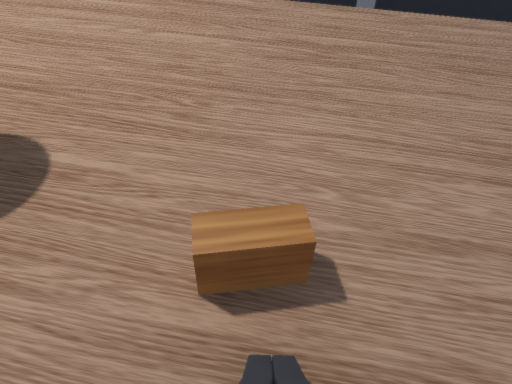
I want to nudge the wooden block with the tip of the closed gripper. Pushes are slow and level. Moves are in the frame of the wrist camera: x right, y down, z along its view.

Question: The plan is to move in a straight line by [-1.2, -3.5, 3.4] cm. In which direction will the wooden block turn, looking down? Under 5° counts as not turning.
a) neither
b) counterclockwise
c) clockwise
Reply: c

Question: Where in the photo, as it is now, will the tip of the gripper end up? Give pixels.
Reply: [242, 268]

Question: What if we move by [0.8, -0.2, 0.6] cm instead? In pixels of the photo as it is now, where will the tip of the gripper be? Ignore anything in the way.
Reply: [289, 367]

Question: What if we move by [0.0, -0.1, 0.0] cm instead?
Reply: [270, 378]
